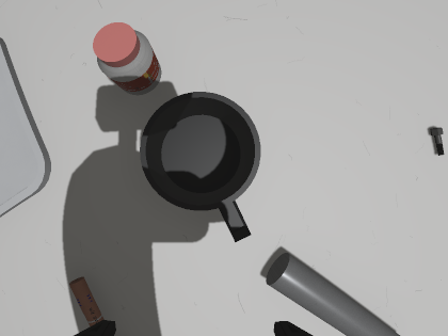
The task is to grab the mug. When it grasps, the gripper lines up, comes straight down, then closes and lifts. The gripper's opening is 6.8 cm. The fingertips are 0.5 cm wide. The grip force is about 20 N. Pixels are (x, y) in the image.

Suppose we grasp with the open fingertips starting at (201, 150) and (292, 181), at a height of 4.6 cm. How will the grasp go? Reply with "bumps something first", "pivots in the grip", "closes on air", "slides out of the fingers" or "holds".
holds
